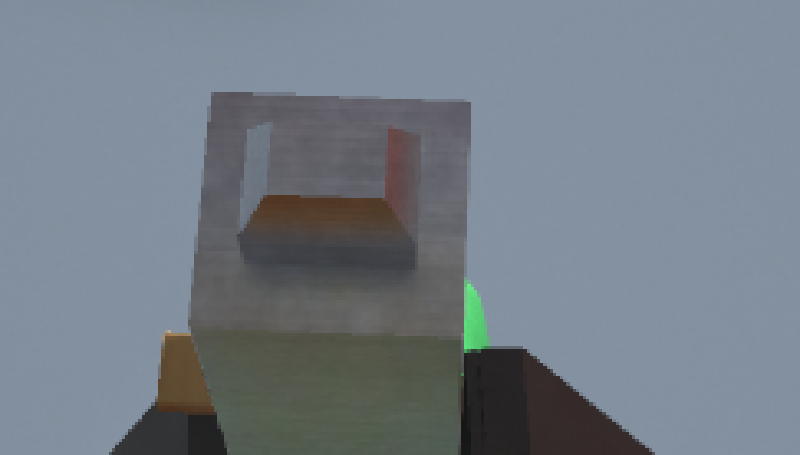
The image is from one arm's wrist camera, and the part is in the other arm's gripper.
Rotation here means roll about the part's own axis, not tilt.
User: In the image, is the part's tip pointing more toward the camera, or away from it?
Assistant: Toward
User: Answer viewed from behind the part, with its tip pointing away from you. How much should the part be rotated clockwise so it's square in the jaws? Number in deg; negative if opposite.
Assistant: +6
